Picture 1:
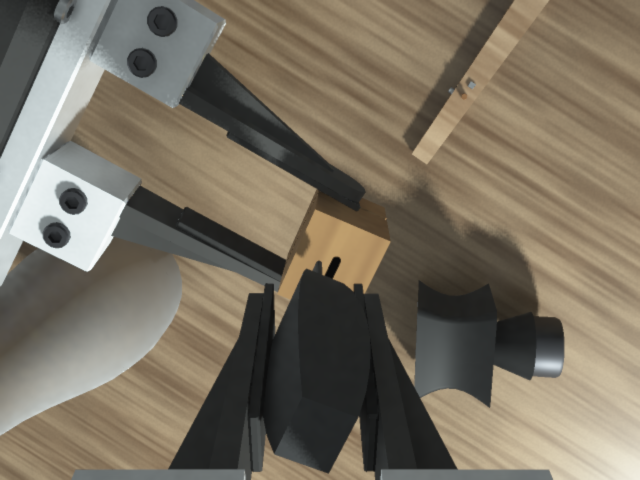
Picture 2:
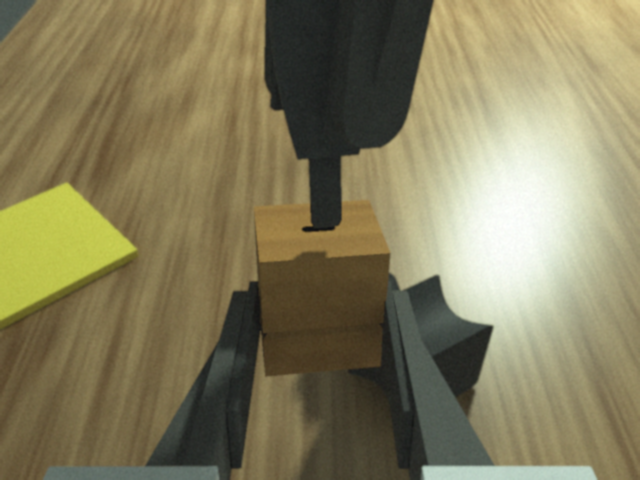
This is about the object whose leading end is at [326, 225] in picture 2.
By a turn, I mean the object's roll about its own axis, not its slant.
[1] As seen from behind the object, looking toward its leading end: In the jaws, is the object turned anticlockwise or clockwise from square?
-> clockwise
